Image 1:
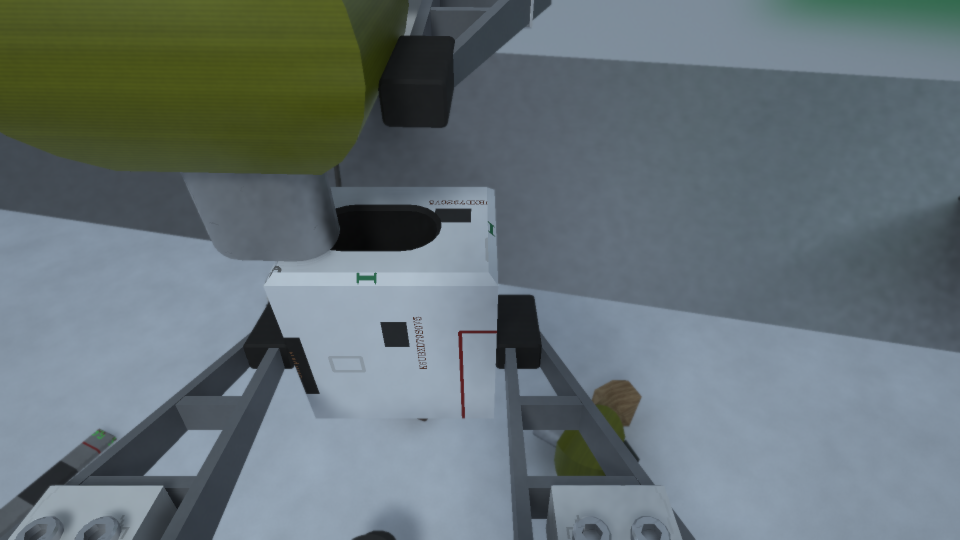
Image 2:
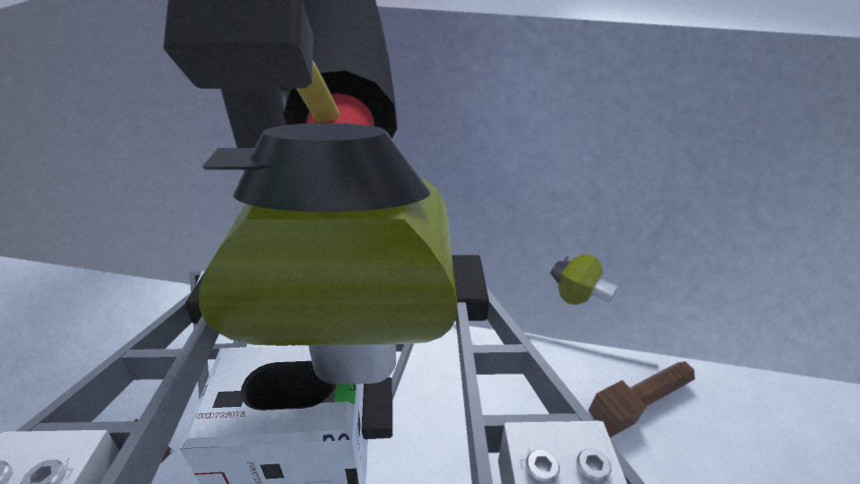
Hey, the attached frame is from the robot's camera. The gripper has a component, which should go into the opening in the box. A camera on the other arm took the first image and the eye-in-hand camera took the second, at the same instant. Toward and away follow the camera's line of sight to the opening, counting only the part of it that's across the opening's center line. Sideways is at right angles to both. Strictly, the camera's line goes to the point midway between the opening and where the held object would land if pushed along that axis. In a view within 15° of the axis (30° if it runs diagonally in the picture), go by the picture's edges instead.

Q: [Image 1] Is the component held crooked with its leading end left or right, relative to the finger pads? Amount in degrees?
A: 0°

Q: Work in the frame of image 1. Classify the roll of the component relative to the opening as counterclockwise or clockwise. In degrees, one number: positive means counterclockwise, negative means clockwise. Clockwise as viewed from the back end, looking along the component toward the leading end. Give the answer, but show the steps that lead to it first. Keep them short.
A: Across its leading end, its midline runs from [222, 237] to [336, 240]
Matched to the opening, that would run from [221, 239] to [336, 239]
So it's rolled about 2° clockwise
So: -2

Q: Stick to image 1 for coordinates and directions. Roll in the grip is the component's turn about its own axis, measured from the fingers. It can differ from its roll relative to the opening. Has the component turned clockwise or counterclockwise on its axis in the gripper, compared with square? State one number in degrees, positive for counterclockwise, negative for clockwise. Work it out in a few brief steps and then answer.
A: Across its leading end, its midline runs from [222, 237] to [336, 240]
Square in the fingers, that would run from [222, 237] to [336, 240]
So it's rolled about 0°
So: 0

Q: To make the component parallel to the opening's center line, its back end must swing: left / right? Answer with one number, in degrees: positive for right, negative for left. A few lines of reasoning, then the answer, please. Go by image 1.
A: Leading end at [279, 239]
30 mm back along its center line: [228, 90]
If it were straight, that would be at [228, 90]
The difference has a component of 0.0 px right
At about 6.77 px/mm, that's 0.0 / 6.77 = 0.0 mm
Its back end leans asin(0.0 / 30) = 0° that way
So: 0
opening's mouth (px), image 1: [377, 226]
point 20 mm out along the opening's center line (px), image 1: [362, 137]
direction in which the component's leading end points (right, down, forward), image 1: [0.00, 0.75, 0.66]
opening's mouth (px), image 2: [289, 384]
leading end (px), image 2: [355, 365]
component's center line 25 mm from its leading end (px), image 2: [347, 304]
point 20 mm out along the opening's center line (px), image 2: [275, 336]
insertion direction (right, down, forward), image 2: [-0.01, 0.81, 0.59]
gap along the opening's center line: 0.7 mm
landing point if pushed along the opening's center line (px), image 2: [355, 366]
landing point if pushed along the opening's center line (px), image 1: [280, 242]
